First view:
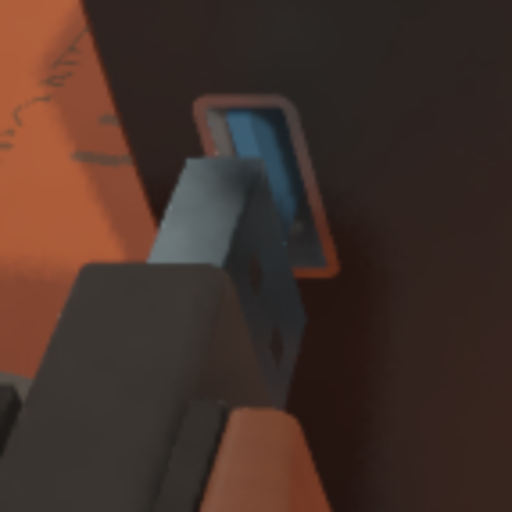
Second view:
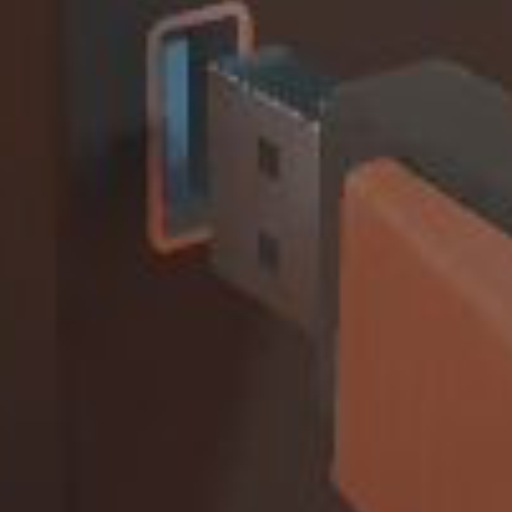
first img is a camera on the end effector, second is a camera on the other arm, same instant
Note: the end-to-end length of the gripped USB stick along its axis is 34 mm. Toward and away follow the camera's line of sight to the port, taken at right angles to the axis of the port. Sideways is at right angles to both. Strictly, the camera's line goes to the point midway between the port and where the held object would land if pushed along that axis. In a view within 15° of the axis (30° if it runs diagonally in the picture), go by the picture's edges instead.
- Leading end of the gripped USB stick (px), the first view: (248, 240)
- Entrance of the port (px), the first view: (267, 190)
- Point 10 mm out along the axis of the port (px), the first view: (223, 312)
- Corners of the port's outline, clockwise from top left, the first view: (203, 105), (283, 105), (329, 268), (254, 267)
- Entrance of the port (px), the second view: (199, 127)
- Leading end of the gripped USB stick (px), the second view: (242, 156)
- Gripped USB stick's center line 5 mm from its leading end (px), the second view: (296, 190)
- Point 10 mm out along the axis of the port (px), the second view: (299, 200)
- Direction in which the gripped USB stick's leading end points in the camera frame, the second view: [-0.55, -0.34, 0.76]
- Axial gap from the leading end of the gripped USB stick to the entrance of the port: 4.4 mm
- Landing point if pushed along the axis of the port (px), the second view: (198, 125)
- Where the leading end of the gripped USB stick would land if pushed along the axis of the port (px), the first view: (267, 189)

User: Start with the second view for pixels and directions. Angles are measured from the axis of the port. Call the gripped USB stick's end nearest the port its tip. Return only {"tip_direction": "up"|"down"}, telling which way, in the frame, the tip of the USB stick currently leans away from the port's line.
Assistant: {"tip_direction": "down"}

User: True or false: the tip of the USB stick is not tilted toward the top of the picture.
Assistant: True

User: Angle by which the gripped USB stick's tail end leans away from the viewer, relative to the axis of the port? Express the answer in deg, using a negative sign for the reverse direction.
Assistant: 1

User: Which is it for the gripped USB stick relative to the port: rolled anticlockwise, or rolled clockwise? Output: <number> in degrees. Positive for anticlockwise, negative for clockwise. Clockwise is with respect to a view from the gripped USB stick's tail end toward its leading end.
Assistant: -1

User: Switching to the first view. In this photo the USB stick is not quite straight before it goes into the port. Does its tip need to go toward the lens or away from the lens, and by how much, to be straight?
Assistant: Toward the lens, 3°
